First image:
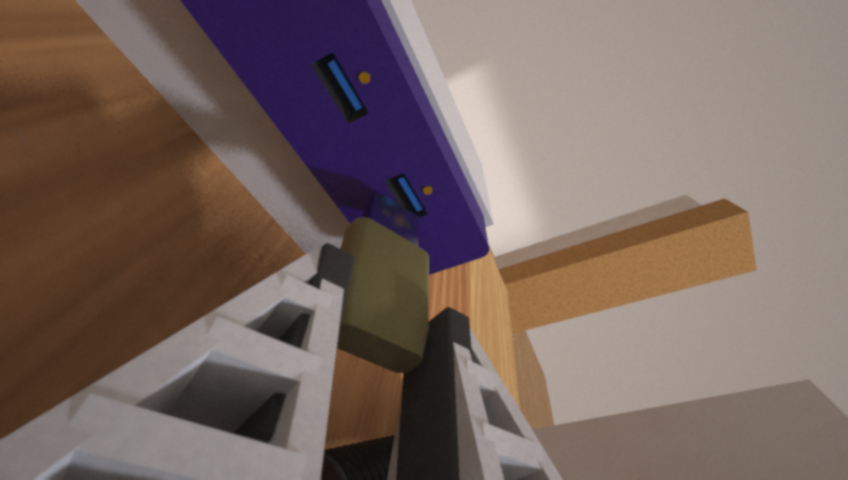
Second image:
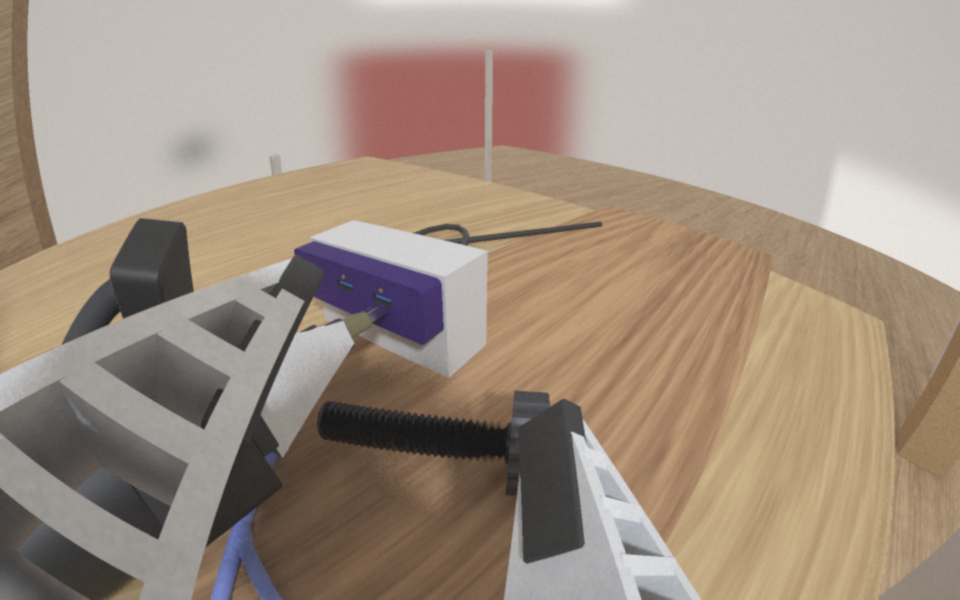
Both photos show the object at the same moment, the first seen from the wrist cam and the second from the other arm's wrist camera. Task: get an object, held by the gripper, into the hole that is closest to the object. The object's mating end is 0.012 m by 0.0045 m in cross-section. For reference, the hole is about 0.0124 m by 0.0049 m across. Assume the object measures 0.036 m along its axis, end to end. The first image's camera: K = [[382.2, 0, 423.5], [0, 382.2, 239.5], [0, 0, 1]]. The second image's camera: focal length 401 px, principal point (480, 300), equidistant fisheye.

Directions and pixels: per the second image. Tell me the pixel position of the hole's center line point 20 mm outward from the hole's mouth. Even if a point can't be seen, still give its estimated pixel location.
(350, 319)

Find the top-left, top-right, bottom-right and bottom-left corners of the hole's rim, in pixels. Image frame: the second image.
(372, 292), (391, 299), (392, 309), (373, 301)

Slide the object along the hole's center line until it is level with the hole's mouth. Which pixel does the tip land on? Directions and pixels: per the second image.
(383, 306)

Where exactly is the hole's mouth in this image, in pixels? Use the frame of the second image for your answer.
(382, 300)

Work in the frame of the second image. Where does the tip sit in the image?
(378, 309)

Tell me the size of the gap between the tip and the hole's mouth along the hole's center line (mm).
2.9 mm

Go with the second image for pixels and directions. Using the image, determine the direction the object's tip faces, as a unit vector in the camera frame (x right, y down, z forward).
[0.54, -0.41, 0.74]

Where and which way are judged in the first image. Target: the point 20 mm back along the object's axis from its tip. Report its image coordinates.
(384, 273)

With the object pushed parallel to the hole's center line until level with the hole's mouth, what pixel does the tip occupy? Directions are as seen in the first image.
(394, 202)

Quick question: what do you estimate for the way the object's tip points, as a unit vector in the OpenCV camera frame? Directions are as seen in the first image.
[0.02, -0.64, 0.77]

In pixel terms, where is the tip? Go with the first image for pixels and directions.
(393, 210)

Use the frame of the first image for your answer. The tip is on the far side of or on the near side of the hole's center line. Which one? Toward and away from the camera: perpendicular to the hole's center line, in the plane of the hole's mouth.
far side

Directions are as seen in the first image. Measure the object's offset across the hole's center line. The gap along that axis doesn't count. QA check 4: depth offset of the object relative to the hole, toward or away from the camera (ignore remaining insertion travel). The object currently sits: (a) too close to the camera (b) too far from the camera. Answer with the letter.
b

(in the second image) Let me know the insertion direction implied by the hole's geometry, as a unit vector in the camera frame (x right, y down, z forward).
[0.54, -0.41, 0.74]

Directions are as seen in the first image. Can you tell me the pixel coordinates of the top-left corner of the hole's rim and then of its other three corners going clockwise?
(384, 180), (403, 172), (428, 214), (409, 221)

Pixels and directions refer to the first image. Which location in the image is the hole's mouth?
(407, 198)

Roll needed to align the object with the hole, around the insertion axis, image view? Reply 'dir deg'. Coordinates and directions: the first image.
cw 26.9

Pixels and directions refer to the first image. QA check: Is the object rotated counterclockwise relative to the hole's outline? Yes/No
Yes

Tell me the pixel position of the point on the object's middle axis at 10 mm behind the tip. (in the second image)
(362, 319)

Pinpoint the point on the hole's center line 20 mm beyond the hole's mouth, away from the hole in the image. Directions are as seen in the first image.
(401, 257)

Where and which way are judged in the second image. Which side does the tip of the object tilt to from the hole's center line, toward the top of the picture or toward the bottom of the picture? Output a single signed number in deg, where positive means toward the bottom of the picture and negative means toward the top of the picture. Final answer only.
0.0
